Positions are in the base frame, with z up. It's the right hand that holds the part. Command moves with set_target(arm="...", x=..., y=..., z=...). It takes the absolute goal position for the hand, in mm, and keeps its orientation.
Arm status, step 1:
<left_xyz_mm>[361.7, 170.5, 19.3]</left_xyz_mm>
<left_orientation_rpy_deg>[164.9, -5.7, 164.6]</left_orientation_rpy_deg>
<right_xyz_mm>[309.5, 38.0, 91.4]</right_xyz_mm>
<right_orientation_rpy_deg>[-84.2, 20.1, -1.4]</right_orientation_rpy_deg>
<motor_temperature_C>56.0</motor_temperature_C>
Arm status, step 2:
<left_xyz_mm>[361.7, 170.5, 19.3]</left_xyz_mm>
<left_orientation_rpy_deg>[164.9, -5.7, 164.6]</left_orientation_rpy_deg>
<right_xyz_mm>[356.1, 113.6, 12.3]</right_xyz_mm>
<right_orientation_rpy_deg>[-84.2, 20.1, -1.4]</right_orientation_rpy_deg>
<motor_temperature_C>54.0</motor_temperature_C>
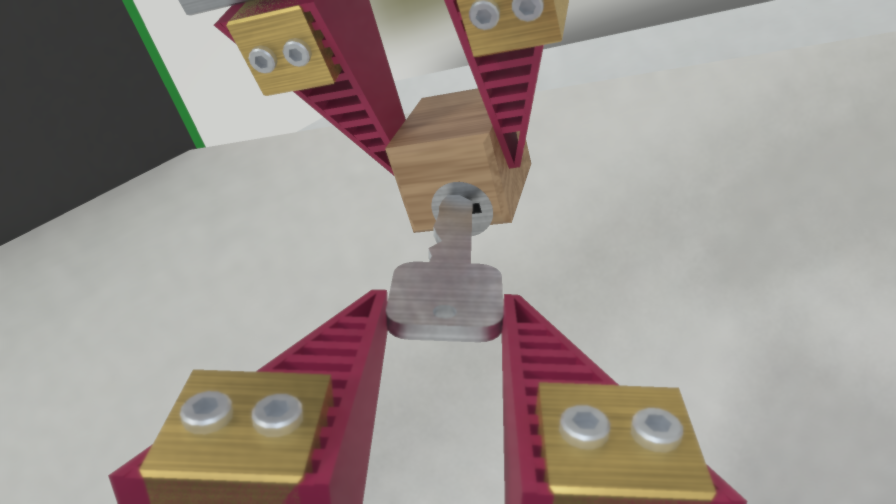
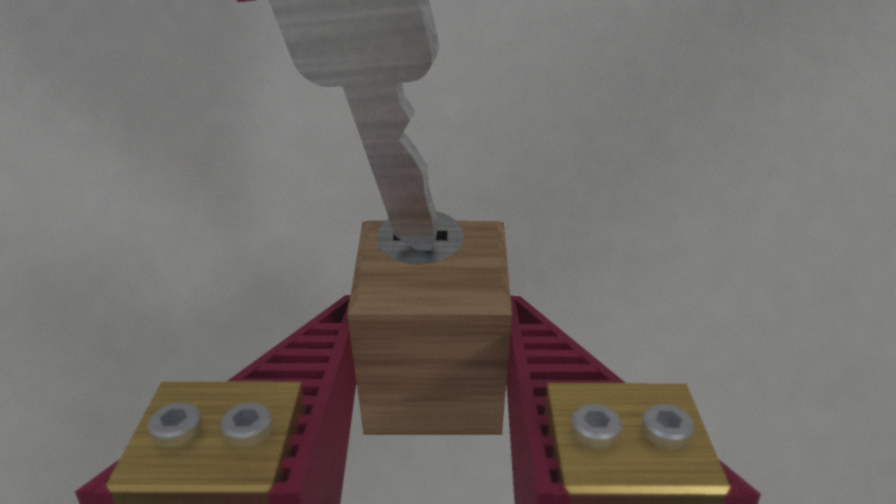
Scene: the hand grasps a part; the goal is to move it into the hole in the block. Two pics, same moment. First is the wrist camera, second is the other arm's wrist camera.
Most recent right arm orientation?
[-84.2, 20.1, -1.4]

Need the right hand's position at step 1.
[309.5, 38.0, 91.4]

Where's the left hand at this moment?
[361.7, 170.5, 19.3]
